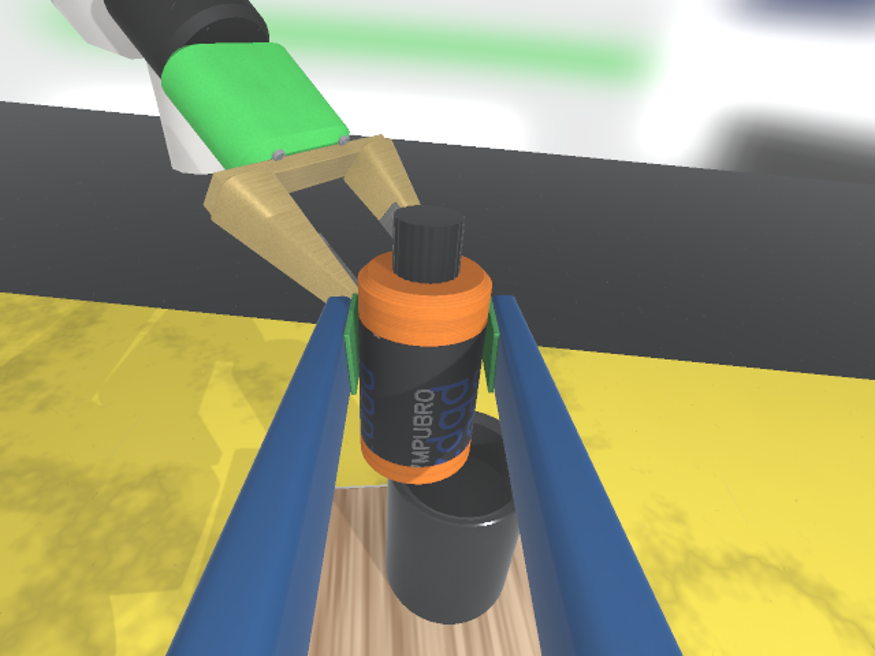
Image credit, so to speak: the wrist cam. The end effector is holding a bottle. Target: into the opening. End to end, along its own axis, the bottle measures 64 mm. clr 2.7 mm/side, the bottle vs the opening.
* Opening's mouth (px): (461, 459)
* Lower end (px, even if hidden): (415, 447)
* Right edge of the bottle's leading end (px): (461, 452)
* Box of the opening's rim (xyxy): [401, 416, 521, 512]
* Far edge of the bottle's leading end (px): (420, 416)
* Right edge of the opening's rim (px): (522, 466)
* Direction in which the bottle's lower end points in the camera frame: [-0.07, 0.86, 0.50]
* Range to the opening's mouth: 14.3 cm
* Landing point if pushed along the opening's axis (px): (413, 466)

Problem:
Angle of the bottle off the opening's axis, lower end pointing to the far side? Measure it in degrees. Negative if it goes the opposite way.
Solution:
-4

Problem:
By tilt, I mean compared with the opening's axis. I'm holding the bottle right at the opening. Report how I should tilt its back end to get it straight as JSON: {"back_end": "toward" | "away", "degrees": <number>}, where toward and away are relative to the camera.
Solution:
{"back_end": "toward", "degrees": 4}

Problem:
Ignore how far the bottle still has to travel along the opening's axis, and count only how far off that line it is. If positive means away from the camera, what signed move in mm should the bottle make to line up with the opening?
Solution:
+4.6 mm

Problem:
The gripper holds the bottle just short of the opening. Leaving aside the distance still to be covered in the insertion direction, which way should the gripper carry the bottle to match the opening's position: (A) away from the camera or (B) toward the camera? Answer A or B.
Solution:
A

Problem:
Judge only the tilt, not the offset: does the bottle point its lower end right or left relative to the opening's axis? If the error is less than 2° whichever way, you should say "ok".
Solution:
ok
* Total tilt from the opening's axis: 4°
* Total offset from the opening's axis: 14.1 mm
